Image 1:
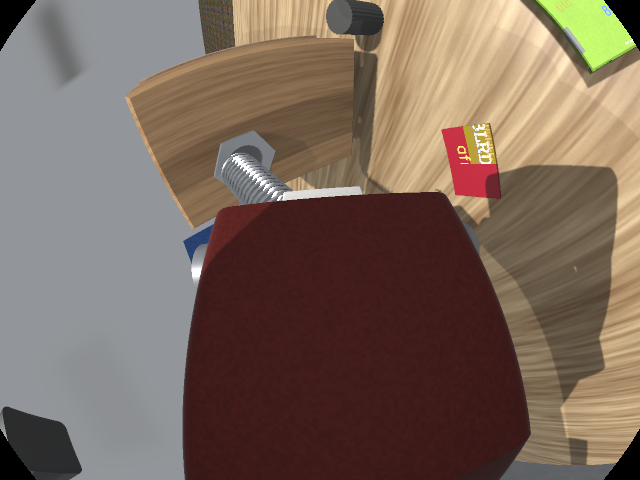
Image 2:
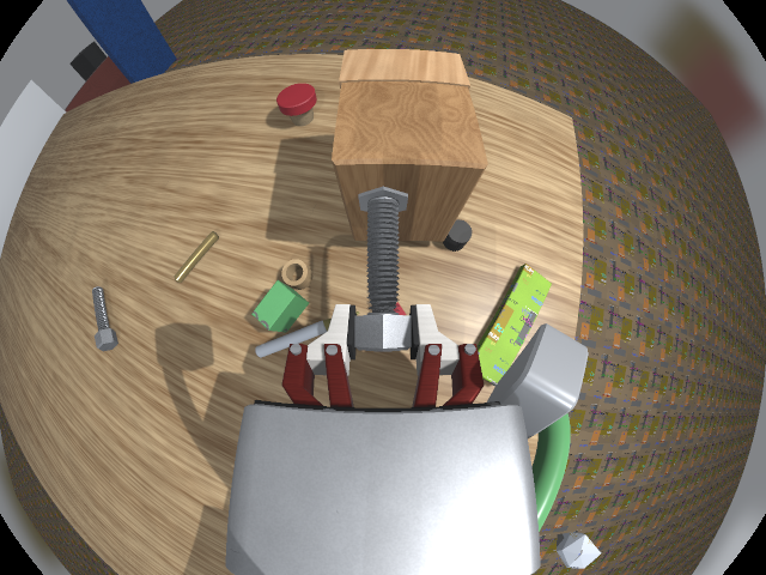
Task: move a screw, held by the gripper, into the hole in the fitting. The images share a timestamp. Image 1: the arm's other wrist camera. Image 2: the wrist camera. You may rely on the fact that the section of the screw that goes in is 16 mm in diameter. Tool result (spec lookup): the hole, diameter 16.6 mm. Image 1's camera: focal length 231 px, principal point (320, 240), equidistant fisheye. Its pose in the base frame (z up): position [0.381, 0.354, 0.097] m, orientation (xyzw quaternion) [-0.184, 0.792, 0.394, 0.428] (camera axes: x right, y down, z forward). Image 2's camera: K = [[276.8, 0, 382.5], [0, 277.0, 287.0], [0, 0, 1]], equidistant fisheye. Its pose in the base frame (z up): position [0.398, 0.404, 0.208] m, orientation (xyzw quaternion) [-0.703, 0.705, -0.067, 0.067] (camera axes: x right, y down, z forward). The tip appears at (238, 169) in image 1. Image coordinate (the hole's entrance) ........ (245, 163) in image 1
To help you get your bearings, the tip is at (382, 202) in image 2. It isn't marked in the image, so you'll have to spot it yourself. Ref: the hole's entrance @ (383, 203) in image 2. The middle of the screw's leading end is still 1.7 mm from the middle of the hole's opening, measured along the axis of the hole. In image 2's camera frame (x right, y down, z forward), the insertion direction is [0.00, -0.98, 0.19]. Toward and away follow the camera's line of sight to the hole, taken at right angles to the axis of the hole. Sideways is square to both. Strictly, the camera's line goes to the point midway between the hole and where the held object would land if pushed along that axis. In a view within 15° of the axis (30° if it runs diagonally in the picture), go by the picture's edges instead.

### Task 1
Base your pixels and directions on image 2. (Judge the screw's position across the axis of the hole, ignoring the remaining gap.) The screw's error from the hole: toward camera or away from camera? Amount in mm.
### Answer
Toward camera, 4 mm.

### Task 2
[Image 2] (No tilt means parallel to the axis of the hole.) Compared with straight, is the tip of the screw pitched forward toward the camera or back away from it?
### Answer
The tip is pitched forward toward the camera.

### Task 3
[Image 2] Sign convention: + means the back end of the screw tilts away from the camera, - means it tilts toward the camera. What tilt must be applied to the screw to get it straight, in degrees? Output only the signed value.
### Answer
-3.8

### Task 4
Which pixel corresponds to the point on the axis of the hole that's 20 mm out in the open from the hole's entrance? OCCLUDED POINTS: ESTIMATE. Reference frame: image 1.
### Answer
(264, 184)

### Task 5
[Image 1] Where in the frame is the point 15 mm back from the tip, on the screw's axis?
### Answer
(253, 184)

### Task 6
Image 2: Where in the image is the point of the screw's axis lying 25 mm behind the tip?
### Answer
(382, 249)

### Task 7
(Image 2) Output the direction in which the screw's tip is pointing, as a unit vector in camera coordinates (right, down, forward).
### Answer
[0.00, -0.99, 0.12]

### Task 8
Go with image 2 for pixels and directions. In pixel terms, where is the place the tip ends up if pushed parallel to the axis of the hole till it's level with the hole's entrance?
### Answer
(382, 199)

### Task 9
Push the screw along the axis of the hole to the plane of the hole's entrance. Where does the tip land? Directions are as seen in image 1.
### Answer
(236, 167)
